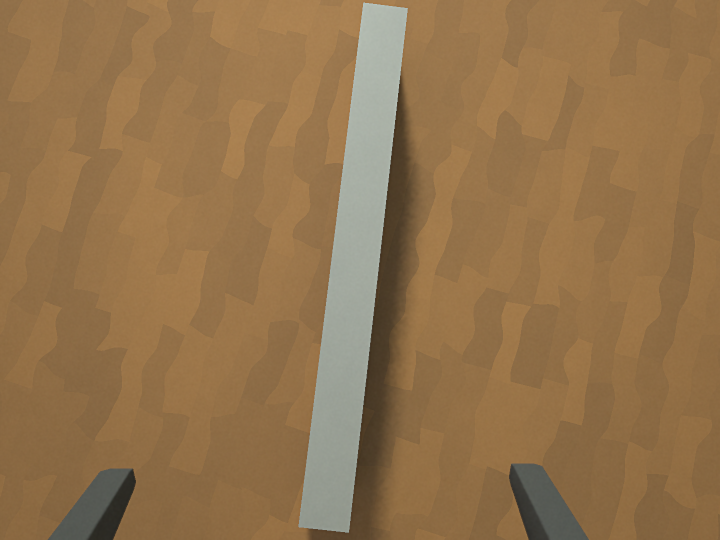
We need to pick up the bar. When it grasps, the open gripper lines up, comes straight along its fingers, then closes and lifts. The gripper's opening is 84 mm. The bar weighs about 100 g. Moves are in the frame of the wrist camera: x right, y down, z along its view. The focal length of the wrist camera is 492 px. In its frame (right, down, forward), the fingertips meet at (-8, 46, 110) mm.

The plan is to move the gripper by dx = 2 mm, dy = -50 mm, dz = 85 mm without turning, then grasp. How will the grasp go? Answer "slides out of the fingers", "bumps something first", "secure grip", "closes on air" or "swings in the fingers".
secure grip

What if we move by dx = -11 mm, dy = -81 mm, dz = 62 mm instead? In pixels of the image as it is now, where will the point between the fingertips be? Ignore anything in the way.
(306, 167)

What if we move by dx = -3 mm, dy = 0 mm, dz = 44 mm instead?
(326, 414)

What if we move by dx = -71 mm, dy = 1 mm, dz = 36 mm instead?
(95, 428)

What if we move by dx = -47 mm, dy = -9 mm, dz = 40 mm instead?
(180, 387)

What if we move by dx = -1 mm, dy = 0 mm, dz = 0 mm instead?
(318, 473)
